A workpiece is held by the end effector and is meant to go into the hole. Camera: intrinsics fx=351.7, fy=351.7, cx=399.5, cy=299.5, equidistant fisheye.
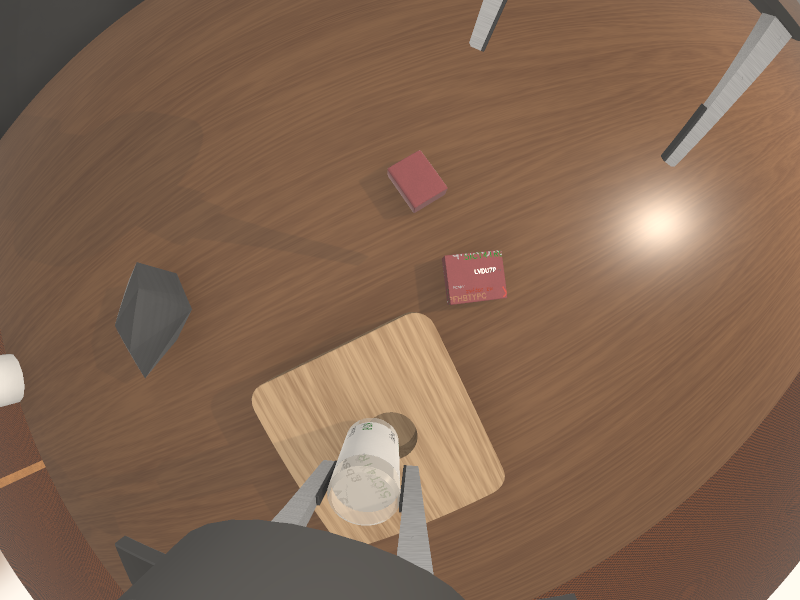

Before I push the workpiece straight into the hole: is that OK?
No. Move the workpiece 10 mm right and 1 mm towards the camera. Then slide it straight in.
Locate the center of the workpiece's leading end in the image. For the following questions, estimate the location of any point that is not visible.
(372, 440)
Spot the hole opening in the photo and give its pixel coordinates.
(391, 436)
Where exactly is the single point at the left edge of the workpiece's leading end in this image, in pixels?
(350, 438)
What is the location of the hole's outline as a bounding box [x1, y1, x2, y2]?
[364, 412, 417, 459]
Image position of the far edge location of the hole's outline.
(388, 459)
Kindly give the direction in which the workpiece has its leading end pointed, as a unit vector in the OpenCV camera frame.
[-0.02, 0.01, 1.00]
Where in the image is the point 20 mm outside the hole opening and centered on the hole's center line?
(390, 450)
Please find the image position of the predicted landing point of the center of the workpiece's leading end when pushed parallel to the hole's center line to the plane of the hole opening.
(373, 436)
